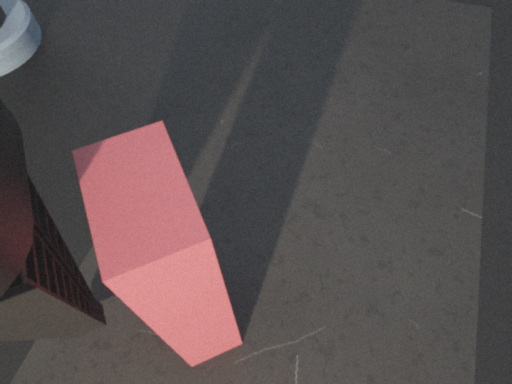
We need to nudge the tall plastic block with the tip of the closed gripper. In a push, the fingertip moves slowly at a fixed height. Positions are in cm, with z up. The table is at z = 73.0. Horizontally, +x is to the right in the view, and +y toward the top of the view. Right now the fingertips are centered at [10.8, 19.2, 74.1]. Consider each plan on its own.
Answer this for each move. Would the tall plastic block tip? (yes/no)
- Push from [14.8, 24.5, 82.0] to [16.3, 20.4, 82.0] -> yes
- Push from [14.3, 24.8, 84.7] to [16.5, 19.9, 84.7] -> yes
